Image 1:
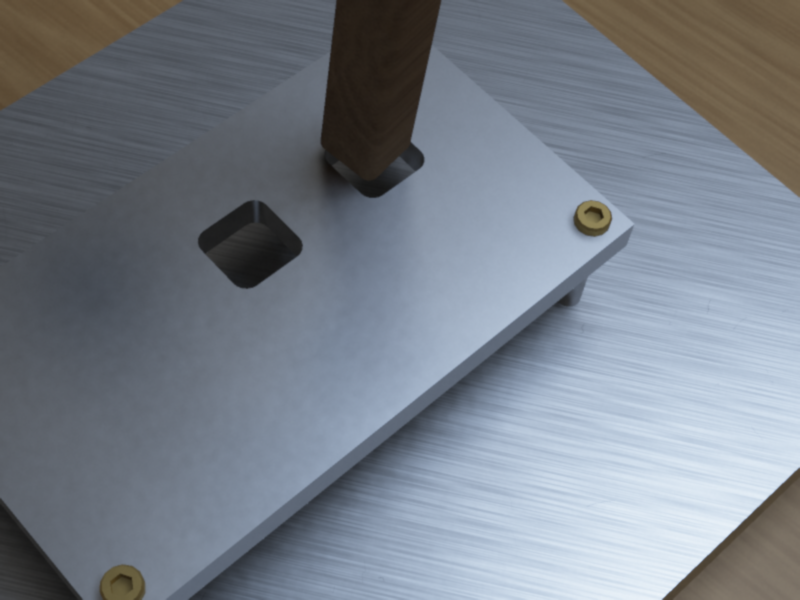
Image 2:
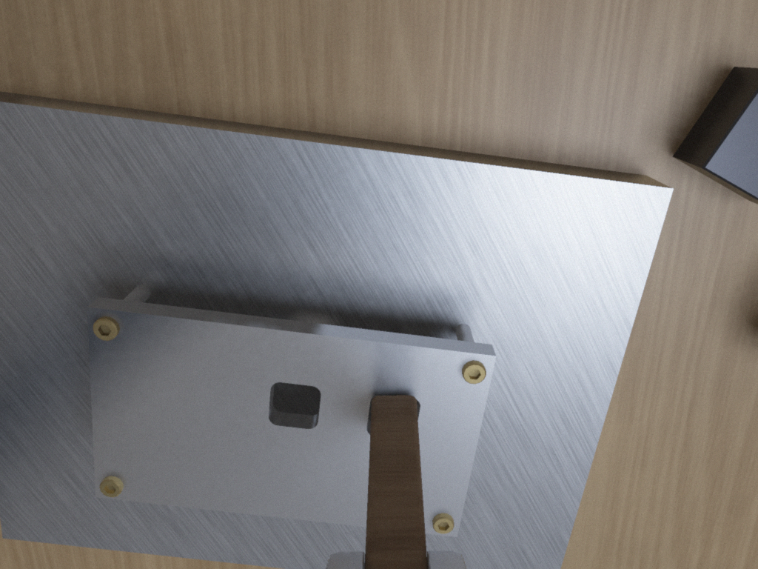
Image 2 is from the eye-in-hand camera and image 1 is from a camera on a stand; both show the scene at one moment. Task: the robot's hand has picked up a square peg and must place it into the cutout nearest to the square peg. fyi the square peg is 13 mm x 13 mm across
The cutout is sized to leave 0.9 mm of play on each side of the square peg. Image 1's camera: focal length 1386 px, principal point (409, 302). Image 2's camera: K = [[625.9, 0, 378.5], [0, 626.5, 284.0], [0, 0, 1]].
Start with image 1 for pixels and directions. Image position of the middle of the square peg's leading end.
(365, 141)

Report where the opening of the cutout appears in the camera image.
(374, 156)

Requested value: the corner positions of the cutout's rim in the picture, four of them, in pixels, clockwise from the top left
(317, 152), (377, 111), (431, 160), (371, 203)

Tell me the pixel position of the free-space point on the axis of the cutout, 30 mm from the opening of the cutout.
(381, 50)

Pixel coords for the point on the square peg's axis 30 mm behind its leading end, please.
(382, 41)

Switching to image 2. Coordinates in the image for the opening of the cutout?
(393, 417)

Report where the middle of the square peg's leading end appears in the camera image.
(394, 413)

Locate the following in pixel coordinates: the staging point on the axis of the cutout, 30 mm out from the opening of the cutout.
(394, 483)

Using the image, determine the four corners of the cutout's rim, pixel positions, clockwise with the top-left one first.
(371, 392), (421, 398), (414, 441), (365, 435)

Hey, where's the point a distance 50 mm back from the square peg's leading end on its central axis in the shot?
(395, 554)

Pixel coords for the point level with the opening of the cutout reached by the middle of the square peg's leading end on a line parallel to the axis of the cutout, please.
(394, 410)

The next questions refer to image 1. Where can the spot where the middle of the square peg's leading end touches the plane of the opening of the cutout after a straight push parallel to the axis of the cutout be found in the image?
(365, 148)

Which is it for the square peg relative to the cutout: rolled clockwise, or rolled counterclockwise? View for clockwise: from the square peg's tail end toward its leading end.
counterclockwise

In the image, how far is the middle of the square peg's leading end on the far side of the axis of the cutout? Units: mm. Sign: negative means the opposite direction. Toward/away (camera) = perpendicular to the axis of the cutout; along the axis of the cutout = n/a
1.8

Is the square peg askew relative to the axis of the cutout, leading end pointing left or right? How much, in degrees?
left, 4°

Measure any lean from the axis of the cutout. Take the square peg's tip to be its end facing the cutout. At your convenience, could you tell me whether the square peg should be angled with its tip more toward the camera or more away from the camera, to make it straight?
Toward

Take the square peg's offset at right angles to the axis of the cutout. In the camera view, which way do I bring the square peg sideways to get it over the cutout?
To the right

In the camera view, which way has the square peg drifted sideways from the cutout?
To the left

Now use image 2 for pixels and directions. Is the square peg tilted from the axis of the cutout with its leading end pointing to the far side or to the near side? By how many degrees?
near side, 5°

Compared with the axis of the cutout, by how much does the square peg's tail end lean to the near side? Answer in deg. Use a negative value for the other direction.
-5
